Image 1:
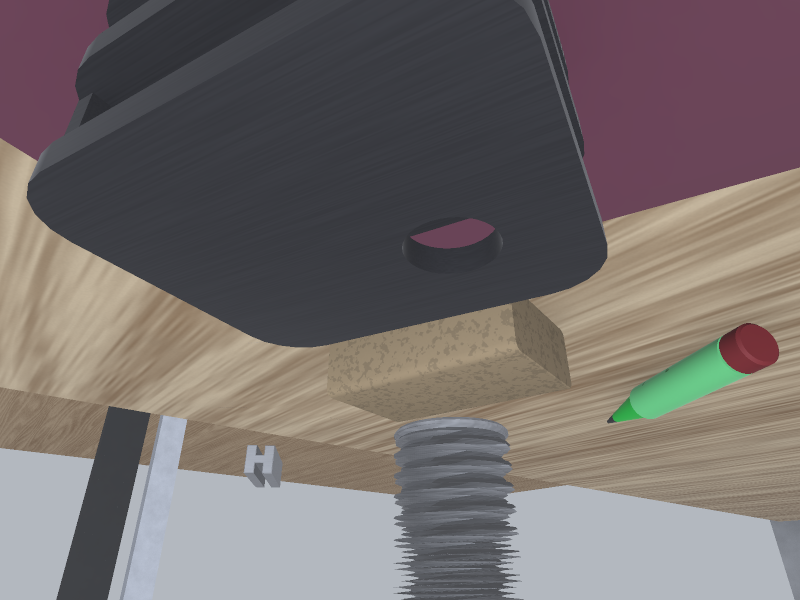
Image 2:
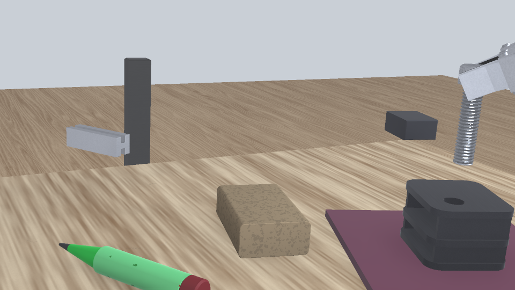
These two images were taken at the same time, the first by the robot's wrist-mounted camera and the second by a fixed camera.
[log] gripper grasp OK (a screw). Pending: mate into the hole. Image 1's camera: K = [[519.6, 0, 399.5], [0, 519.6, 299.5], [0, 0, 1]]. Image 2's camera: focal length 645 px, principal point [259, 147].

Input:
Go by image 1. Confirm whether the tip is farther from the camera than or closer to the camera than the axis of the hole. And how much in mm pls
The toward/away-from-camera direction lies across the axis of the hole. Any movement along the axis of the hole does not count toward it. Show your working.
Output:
Image 1: tip at [450, 431], hole at [452, 247]
Image 2: tip at [462, 163], hole at [454, 201]
Let g be the gap along the axis, d the offset away from image 1's camera, and s the offset to the right in image 1
s ≈ -1.2 mm
In image 1 it looks 18.7 mm out along the axis: 0.83 g + 0.56 d + 0.01 s = 18.7
In image 2 it looks 1.9 mm across the axis (right is positive): -1.0 d + 0.06 s = 1.9
Solving: g = 23.9 mm, d = -2.0 mm
Answer: closer, 2.0 mm
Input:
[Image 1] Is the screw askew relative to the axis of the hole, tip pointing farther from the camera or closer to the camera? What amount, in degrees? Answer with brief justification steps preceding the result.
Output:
Tip at [450, 431]
10 mm back along its center line: [455, 538]
If it were straight, that would be at [455, 538]
The difference has a component of 0.0 px farther from the camera
At about 0.76 px/mm, that's 0.0 / 0.76 = 0.0 mm
Its tail end leans asin(0.0 / 10) = 0° that way
Answer: 0°
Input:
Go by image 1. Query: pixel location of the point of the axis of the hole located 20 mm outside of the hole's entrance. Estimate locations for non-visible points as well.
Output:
[460, 400]
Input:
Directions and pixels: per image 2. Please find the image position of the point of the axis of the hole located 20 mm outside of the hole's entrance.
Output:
[458, 169]
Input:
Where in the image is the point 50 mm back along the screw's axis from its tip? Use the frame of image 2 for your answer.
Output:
[474, 79]
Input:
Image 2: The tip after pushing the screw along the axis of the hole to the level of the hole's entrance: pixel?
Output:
[457, 200]
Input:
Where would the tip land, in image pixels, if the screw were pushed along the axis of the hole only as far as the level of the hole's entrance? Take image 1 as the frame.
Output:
[441, 239]
